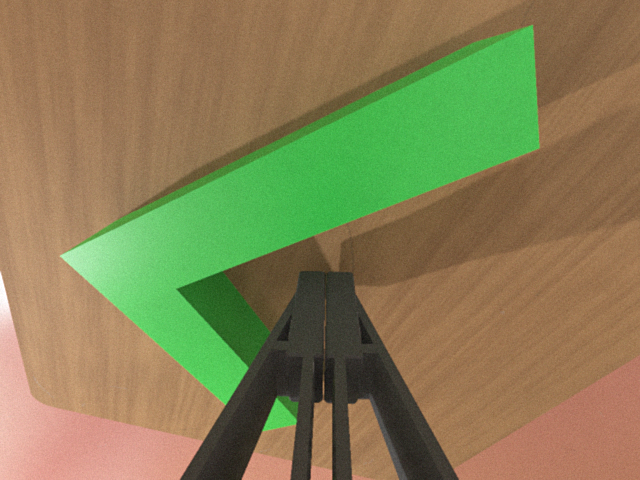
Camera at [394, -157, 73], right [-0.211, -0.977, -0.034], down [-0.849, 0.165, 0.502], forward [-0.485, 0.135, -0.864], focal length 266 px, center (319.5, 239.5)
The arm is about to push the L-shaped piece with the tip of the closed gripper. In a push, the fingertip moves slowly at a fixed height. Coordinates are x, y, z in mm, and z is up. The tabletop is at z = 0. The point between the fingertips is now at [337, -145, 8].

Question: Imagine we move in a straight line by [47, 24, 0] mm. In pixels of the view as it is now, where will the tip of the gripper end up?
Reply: [192, 162]

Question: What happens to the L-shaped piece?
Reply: It slides, and turns counterclockwise by about 15° (seen from above).
